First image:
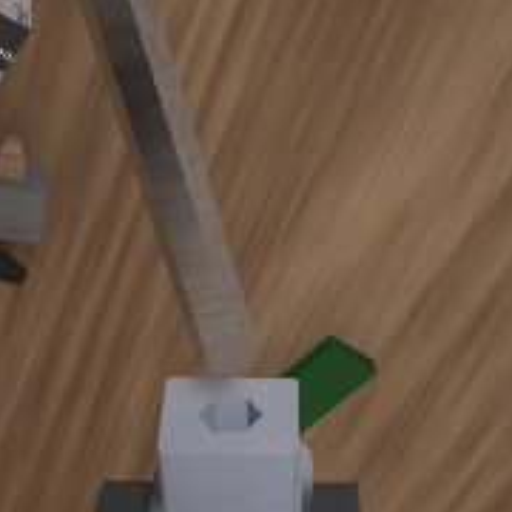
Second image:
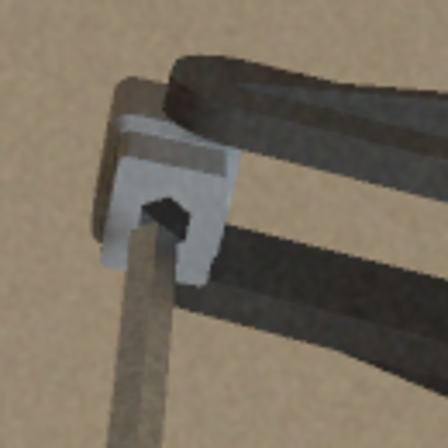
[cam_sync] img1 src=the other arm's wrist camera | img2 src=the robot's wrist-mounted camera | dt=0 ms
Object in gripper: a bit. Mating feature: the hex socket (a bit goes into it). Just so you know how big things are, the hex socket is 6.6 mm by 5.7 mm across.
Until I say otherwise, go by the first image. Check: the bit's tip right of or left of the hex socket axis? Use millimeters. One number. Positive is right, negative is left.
0.1
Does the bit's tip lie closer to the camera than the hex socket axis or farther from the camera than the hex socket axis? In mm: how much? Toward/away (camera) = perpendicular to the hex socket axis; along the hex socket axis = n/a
1.2 mm farther
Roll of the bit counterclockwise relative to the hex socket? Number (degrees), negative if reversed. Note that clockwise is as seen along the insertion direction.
1.4
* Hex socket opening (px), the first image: (230, 414)
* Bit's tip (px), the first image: (229, 357)
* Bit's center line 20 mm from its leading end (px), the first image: (171, 176)
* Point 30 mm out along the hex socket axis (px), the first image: (221, 135)
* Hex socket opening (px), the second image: (163, 222)
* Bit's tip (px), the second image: (152, 242)
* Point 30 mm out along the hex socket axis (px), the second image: (159, 344)
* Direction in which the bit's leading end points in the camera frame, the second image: [0.04, -0.72, 0.70]
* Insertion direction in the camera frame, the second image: [-0.01, -0.54, 0.84]
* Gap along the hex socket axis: 6.1 mm
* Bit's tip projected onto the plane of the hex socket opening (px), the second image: (153, 220)
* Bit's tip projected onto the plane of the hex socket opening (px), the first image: (230, 407)
